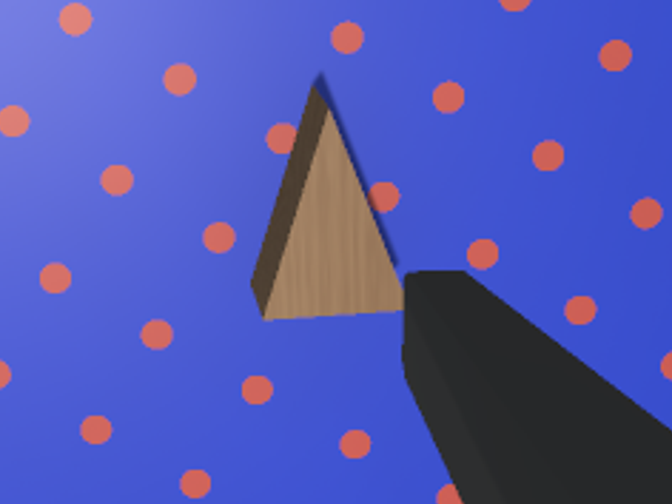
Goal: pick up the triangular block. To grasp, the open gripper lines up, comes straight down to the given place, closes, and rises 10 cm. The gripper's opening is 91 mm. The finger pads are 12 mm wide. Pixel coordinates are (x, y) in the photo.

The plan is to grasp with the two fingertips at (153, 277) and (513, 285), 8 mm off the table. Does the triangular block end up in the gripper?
Yes.
